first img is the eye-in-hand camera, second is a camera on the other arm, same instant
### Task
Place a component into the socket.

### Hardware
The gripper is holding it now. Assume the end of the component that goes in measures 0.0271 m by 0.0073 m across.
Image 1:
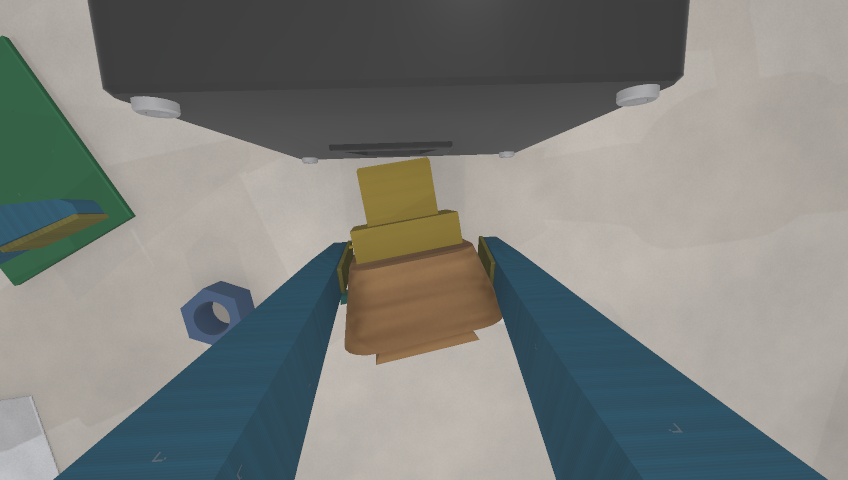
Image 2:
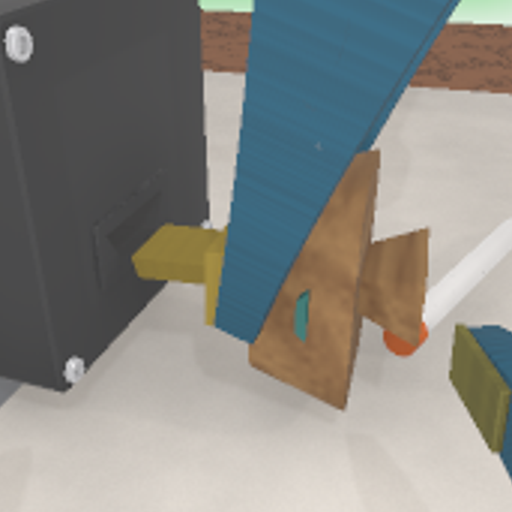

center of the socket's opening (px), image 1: x=392, y=152
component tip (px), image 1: x=392, y=163
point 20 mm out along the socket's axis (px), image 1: x=395, y=209
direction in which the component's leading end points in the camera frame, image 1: [-0.17, -0.97, -0.17]
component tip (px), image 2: x=148, y=252
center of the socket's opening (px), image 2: x=137, y=227
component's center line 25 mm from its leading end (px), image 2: x=237, y=262
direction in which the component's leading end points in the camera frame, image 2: [-0.97, -0.13, 0.19]
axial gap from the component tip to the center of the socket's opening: 0.30 cm
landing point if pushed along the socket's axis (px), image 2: x=138, y=250
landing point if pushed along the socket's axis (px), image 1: x=392, y=155
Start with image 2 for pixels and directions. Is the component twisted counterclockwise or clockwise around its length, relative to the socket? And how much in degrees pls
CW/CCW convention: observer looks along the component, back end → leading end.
clockwise, 7°
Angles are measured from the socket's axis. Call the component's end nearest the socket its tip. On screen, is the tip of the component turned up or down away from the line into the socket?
down
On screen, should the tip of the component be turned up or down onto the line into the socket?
up
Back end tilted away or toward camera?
away
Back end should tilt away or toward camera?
toward
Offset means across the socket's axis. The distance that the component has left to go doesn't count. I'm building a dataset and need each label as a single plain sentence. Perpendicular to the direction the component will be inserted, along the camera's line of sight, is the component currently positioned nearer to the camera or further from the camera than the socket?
It is positioned further from the camera.
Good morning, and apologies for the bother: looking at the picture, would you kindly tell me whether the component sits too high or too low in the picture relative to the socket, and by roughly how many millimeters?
Too low, by 6.1 mm
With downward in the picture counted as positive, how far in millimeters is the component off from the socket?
+6.1 mm
